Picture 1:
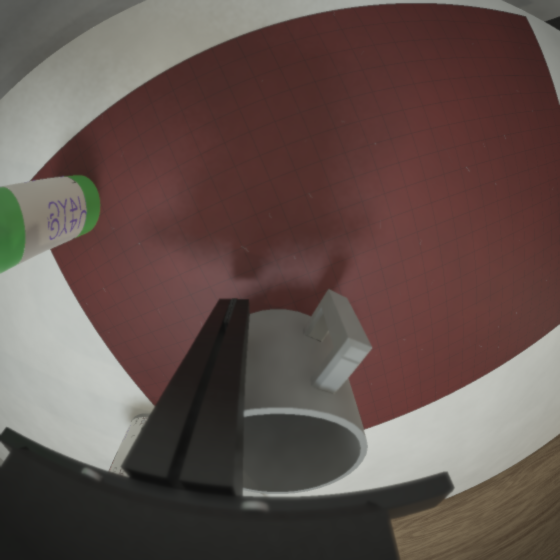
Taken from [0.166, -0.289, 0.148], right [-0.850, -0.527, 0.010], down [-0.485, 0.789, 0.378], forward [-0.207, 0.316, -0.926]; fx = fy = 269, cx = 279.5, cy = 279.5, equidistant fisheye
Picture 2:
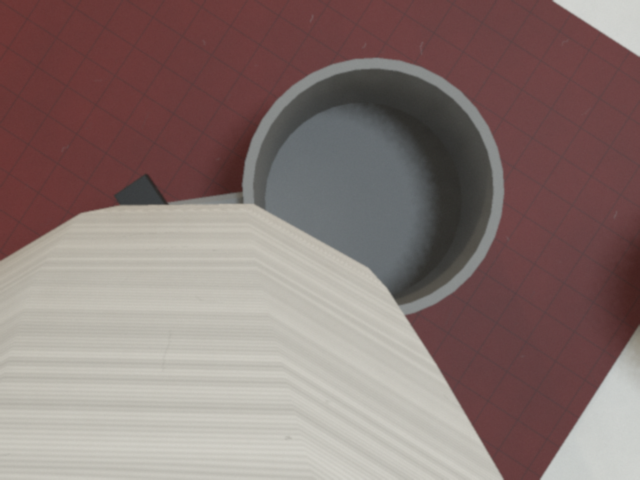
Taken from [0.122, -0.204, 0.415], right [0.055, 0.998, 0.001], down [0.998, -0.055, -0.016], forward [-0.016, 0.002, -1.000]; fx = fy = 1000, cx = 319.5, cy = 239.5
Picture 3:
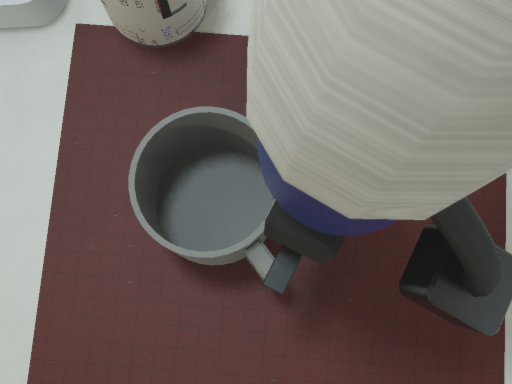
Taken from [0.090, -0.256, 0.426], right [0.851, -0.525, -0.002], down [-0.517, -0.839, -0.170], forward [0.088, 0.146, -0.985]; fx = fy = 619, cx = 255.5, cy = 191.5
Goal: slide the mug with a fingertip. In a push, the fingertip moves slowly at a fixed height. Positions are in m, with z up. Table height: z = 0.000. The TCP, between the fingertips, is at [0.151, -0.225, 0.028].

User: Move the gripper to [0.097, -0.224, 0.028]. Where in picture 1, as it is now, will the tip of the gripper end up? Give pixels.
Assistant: [319, 350]

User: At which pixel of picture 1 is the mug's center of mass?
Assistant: [282, 391]

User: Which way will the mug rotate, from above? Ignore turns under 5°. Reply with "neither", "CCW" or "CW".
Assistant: CW
